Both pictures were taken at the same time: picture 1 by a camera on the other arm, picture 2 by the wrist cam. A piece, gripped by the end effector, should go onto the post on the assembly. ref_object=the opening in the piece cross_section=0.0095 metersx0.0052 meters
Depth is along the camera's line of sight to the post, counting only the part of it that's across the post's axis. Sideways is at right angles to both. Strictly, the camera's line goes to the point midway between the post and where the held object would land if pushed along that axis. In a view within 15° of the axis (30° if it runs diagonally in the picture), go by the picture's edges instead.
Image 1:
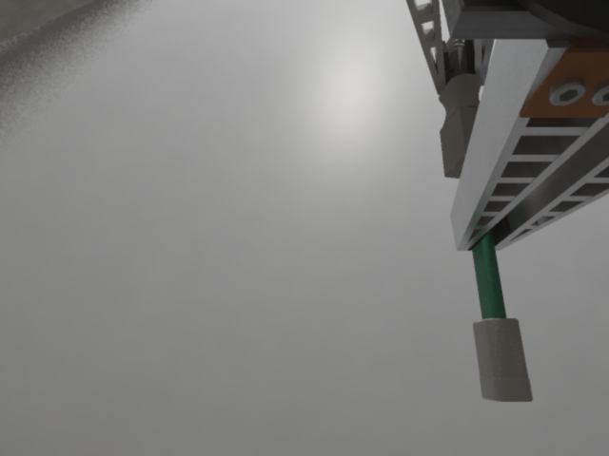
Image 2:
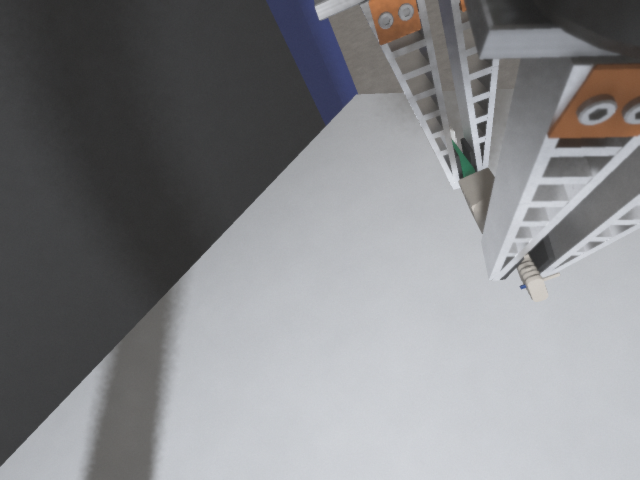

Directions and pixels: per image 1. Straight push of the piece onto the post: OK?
No. Tilt the piece's back end 3° closer to the camera, pivoting on its leading end. Roll it 8° clockwise, as seen from its back end. Then push it straight on.

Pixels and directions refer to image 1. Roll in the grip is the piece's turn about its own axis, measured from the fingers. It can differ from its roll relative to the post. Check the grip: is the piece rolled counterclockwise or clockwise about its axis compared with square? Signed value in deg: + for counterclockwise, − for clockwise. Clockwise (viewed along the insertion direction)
28

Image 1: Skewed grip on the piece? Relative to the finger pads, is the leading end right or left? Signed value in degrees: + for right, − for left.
-1

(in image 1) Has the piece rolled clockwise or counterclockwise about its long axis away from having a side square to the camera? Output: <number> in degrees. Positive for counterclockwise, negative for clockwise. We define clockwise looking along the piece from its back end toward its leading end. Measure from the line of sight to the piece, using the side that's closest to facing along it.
33
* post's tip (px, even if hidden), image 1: [474, 195]
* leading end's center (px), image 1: [470, 168]
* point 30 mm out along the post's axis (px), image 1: [464, 132]
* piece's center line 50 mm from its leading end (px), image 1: [457, 73]
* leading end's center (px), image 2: [478, 189]
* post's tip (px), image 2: [471, 178]
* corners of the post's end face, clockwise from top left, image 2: [464, 172], [474, 168], [477, 184], [467, 187]
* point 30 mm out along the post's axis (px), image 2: [491, 207]
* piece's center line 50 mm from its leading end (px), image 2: [516, 253]
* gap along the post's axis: 12.3 mm
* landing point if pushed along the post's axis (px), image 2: [471, 178]
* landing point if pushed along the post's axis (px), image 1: [474, 195]
